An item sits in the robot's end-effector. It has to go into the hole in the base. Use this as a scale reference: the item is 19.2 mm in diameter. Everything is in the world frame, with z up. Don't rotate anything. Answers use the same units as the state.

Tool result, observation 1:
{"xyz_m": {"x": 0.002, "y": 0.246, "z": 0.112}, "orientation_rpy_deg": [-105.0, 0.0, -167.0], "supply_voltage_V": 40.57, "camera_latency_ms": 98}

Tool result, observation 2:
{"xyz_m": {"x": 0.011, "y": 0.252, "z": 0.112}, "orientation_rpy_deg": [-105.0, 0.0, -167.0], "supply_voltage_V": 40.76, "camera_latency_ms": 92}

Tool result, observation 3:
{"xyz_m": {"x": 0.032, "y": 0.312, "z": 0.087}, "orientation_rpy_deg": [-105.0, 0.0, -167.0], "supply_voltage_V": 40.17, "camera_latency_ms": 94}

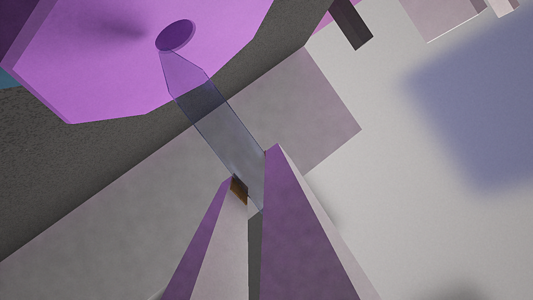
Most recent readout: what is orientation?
[-105.0, 0.0, -167.0]
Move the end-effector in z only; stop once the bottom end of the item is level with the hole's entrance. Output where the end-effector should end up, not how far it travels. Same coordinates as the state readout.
{"x": 0.032, "y": 0.312, "z": 0.080}
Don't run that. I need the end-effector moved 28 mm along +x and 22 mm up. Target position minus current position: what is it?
{"x": 0.028, "y": 0.000, "z": 0.022}
